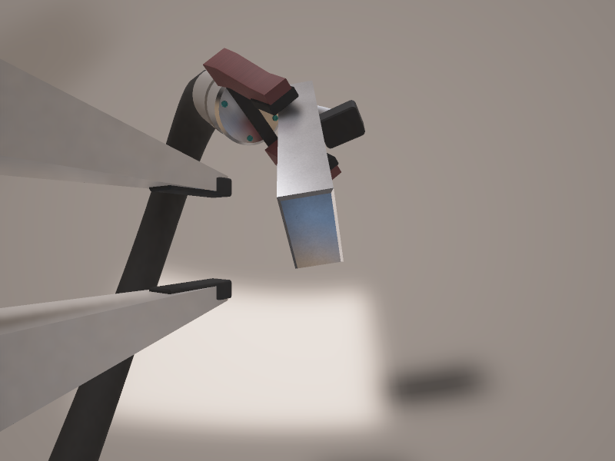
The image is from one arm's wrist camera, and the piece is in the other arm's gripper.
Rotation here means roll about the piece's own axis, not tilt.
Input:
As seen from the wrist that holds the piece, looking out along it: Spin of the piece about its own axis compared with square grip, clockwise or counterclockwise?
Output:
counterclockwise
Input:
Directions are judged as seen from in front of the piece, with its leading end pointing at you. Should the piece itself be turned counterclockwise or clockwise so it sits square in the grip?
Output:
counterclockwise
